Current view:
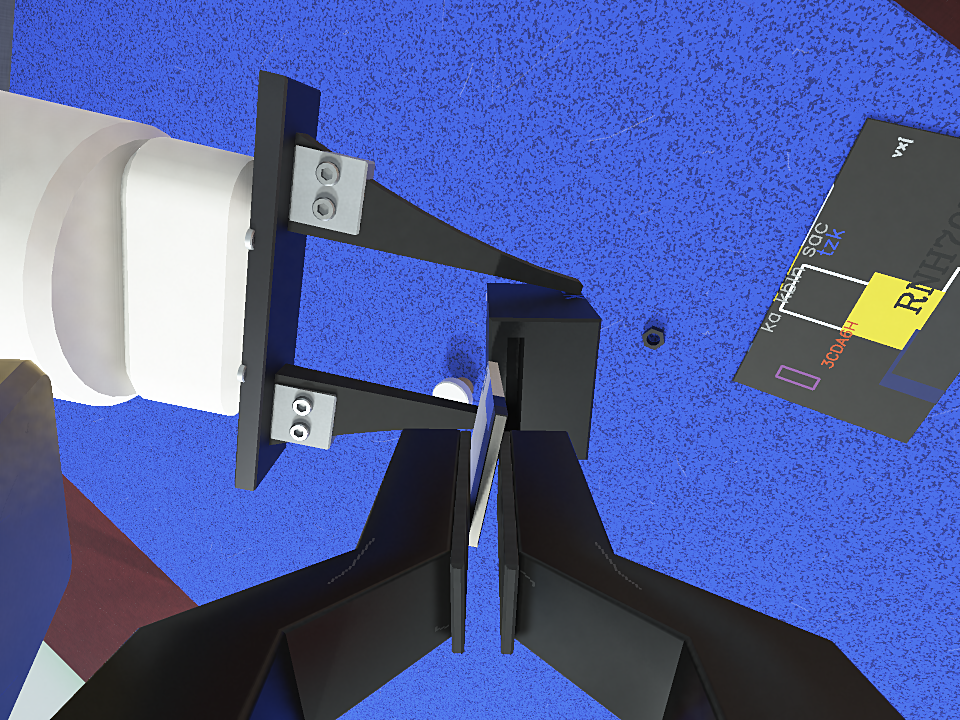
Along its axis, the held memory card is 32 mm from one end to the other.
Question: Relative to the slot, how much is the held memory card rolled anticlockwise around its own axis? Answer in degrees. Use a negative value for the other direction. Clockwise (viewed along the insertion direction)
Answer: -11
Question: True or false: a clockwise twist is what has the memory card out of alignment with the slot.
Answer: True
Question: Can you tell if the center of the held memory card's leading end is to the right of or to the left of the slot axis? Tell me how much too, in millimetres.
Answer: 7.5 mm left
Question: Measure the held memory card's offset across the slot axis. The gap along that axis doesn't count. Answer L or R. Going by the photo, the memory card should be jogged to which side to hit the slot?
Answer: R
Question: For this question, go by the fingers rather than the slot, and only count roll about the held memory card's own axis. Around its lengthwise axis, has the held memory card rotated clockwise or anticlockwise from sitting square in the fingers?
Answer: Clockwise
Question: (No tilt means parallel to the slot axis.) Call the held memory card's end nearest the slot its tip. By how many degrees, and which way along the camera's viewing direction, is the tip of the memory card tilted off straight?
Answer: 6° away from the camera
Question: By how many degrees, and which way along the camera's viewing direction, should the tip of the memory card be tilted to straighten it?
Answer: 6° toward the camera
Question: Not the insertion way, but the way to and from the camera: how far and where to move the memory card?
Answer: 3.0 mm closer to the camera
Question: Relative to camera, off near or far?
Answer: Far
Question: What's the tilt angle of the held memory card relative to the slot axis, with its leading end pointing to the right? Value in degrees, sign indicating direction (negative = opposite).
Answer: -1
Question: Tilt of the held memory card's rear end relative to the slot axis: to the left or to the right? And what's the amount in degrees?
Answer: 1° right
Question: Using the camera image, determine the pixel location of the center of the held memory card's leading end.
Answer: (481, 413)
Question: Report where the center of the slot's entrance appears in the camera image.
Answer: (513, 391)
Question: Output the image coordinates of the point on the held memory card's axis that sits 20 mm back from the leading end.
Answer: (484, 451)
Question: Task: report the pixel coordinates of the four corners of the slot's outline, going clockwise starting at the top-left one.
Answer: (507, 337), (524, 337), (519, 441), (504, 441)
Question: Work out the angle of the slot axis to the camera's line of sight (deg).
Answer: 25
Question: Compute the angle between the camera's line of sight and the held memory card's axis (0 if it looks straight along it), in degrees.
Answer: 21
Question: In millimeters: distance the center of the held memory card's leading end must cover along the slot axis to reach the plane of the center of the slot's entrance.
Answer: 3.5 mm
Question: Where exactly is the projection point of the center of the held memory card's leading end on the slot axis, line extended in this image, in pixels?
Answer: (514, 398)
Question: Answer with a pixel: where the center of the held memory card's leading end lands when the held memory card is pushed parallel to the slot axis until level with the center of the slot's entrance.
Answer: (481, 406)
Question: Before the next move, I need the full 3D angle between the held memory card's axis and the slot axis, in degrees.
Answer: 6
